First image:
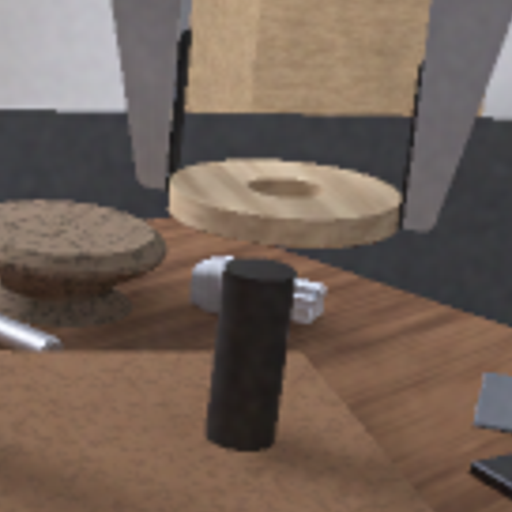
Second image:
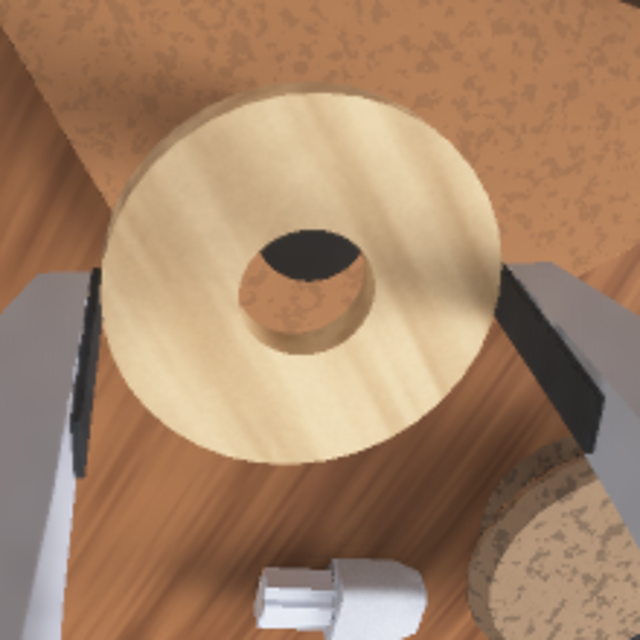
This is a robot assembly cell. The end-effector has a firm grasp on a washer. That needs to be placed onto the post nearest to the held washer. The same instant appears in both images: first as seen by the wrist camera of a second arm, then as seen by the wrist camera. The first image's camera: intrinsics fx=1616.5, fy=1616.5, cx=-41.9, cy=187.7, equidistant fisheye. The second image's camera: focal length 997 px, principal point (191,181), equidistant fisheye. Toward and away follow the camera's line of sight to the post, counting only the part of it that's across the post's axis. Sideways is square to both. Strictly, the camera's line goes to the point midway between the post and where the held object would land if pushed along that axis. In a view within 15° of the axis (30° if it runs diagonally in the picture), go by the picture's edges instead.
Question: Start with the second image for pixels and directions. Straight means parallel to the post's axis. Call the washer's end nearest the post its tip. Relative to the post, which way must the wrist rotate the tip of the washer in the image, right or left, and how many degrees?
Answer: Right, 1.7 degrees
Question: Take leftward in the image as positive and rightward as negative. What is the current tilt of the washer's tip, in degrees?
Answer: 1.7°
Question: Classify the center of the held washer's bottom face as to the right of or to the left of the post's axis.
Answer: left
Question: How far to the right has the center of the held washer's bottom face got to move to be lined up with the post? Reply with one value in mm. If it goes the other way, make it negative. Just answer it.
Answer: 3.5
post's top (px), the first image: (260,268)
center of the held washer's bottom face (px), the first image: (283,215)
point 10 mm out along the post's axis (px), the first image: (265,221)
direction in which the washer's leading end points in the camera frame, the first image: [-0.03, 0.97, 0.25]
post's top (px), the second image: (312,228)
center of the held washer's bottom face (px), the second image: (299,273)
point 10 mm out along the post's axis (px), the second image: (325,259)
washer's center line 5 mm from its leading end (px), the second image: (306,291)
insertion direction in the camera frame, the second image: [-0.04, -0.32, 0.95]
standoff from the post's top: 11.5 mm
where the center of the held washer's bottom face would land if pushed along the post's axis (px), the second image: (287,237)
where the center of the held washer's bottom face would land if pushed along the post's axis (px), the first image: (277,269)
